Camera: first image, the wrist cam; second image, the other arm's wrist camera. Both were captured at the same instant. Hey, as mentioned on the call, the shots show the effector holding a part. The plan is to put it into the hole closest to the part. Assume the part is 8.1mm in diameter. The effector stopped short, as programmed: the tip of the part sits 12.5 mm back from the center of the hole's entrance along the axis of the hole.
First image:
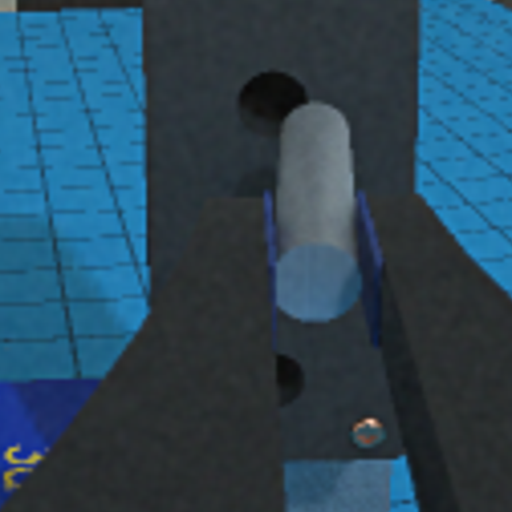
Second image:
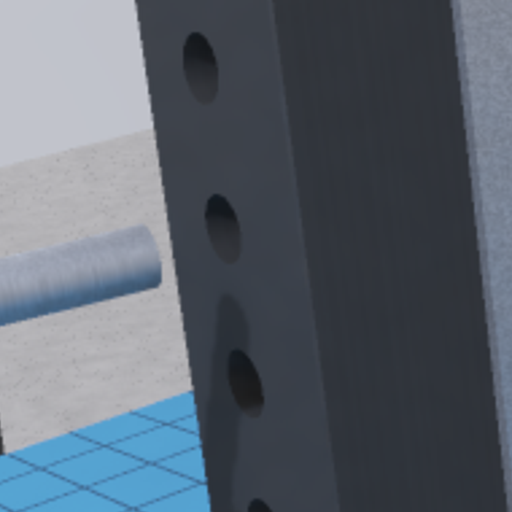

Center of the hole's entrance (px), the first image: (272, 105)
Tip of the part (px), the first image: (315, 134)
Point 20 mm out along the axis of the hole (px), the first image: (278, 155)
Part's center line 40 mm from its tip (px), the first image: (315, 280)
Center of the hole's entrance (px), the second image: (223, 229)
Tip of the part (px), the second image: (148, 255)
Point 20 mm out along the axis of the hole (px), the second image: (77, 263)
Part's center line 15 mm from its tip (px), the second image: (32, 284)
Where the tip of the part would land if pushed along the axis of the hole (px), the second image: (240, 234)
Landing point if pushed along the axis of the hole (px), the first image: (308, 104)

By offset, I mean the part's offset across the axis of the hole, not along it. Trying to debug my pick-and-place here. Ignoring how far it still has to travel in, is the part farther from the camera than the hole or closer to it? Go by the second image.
Closer

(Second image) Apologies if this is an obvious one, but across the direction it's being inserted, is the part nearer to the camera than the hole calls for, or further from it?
nearer

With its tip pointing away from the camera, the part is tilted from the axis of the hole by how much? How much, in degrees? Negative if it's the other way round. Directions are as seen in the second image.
-4

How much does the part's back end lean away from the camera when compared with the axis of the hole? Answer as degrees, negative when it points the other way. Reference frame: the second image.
4
